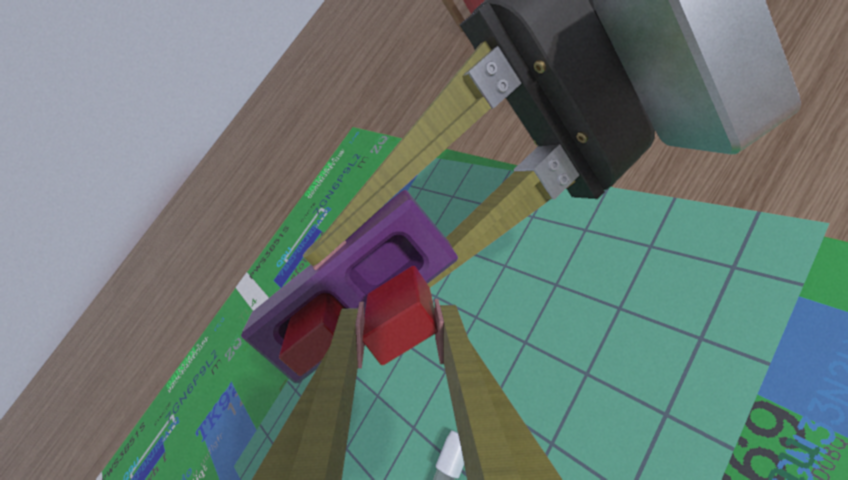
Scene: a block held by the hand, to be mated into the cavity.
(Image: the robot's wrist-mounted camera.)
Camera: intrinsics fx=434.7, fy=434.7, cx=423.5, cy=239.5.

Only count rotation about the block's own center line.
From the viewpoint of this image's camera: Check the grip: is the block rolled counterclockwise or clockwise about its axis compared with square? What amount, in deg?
32° counterclockwise
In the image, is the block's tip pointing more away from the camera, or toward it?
away
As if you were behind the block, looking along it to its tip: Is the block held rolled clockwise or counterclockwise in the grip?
counterclockwise
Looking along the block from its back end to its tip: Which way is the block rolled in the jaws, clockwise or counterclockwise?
counterclockwise
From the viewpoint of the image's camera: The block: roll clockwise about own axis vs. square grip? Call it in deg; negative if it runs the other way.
-32
